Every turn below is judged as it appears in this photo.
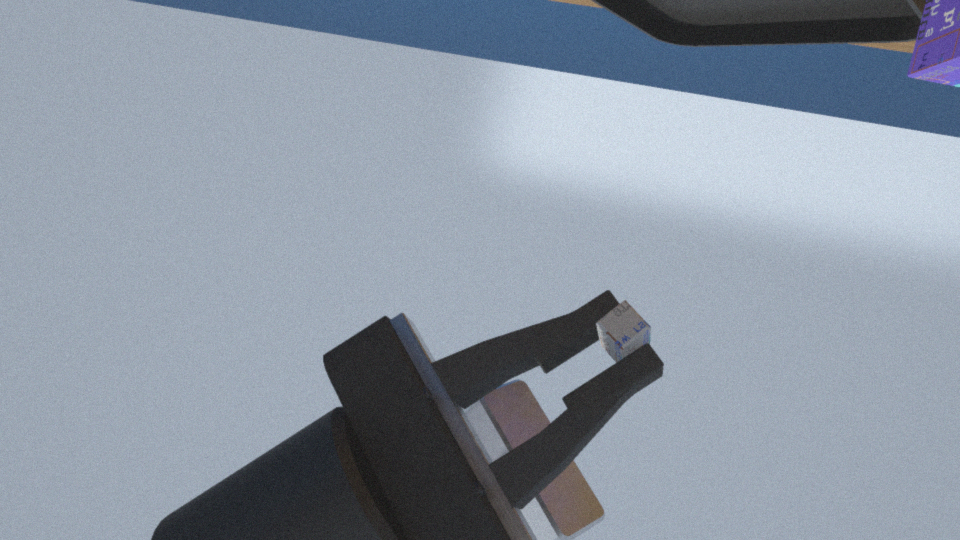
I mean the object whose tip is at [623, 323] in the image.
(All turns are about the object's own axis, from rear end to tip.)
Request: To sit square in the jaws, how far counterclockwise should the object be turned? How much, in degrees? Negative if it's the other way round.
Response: -6
